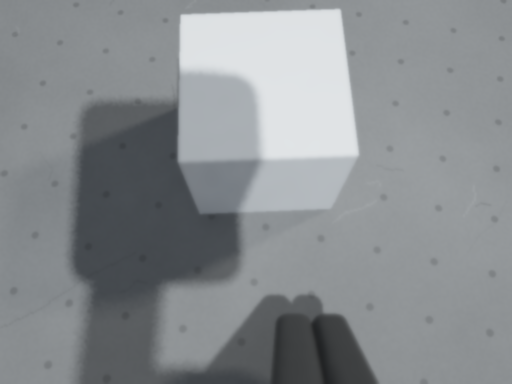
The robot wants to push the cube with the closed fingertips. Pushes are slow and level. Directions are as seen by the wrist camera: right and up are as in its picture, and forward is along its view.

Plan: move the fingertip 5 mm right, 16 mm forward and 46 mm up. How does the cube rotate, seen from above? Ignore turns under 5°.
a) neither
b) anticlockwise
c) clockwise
b
